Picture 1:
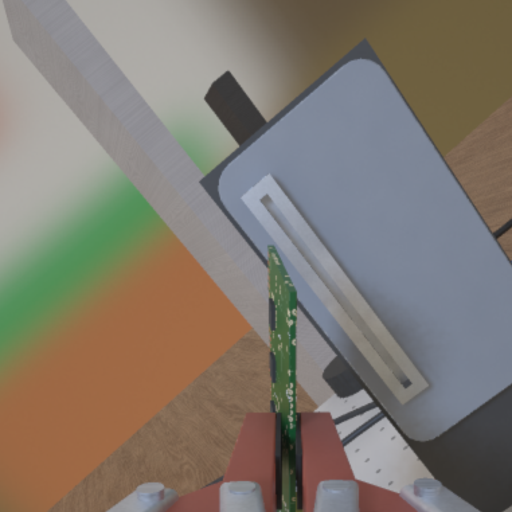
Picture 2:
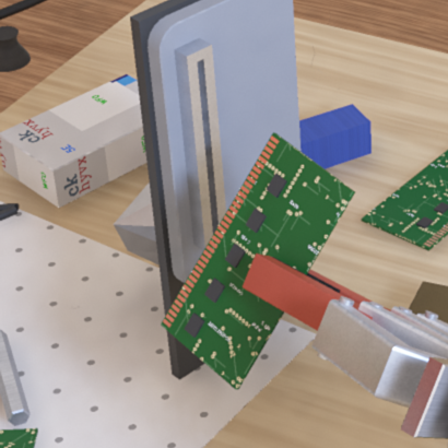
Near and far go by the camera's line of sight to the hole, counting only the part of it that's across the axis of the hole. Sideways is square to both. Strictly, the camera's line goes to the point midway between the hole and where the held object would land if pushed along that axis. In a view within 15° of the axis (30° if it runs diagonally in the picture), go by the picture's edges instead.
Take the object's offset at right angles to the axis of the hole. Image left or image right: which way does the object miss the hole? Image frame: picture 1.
Image left

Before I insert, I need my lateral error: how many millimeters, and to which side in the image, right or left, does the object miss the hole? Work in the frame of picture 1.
23 mm, left

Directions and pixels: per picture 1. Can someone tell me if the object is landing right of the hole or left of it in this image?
It's landing left of it.

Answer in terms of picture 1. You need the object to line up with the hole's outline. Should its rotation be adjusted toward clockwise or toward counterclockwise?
It should be adjusted toward counterclockwise.

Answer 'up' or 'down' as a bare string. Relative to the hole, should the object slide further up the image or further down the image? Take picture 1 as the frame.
up

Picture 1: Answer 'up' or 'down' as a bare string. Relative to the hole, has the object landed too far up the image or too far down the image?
down

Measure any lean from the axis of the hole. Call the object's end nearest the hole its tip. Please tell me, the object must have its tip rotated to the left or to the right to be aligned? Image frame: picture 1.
To the right.

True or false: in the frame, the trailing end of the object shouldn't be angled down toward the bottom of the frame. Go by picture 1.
True

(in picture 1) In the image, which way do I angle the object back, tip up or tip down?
Tip down
